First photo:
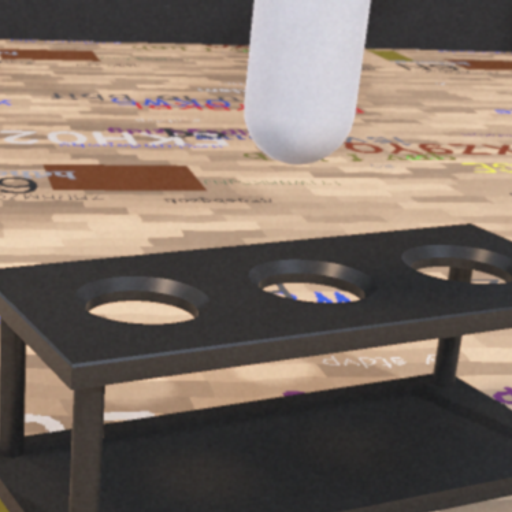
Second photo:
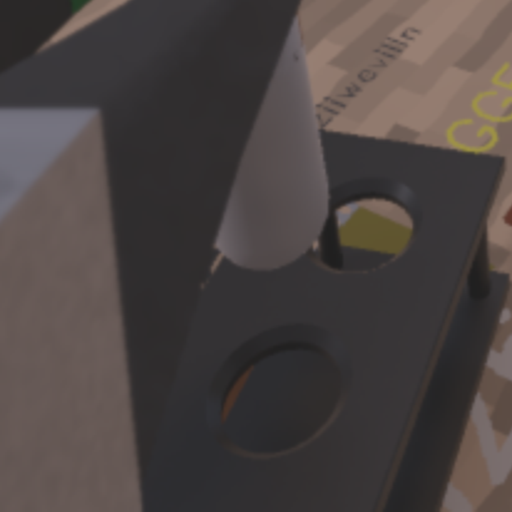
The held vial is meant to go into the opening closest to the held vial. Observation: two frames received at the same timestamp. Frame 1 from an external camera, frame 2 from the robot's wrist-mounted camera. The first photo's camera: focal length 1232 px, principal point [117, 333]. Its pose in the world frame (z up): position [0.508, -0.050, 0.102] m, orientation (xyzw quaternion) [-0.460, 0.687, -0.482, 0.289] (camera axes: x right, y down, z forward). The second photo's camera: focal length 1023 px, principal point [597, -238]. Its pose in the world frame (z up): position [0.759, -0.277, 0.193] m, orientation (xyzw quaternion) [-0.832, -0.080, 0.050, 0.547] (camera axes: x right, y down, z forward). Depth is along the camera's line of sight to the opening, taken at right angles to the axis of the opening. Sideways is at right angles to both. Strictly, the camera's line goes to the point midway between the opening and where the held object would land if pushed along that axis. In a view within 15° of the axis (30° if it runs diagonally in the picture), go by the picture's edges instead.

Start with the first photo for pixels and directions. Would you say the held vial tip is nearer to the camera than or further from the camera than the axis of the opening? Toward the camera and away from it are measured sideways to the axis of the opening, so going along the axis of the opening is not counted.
Nearer
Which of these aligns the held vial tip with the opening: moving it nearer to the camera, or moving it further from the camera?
Further
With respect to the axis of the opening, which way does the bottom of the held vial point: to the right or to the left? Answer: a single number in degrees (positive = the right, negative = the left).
-0.9
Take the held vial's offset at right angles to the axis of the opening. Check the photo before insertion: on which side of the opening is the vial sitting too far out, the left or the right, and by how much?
The left, 5.6 mm
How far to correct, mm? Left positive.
-5.6 mm
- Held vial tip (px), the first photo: [293, 162]
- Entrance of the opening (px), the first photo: [312, 279]
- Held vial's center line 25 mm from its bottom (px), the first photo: [310, 15]
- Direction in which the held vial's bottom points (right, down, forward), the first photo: [-0.06, 0.92, 0.40]
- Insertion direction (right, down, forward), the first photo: [-0.05, 0.93, 0.37]
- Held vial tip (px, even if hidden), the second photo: [277, 247]
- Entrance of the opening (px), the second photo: [280, 386]
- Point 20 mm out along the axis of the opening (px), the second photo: [265, 302]
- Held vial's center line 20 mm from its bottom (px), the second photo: [259, 154]
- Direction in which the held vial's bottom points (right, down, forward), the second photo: [0.03, 0.92, 0.39]
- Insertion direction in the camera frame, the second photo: [-0.01, 0.92, 0.40]
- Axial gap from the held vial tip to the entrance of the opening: 22.9 mm
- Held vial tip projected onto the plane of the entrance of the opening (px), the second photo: [293, 343]
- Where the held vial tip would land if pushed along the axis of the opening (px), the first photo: [280, 286]
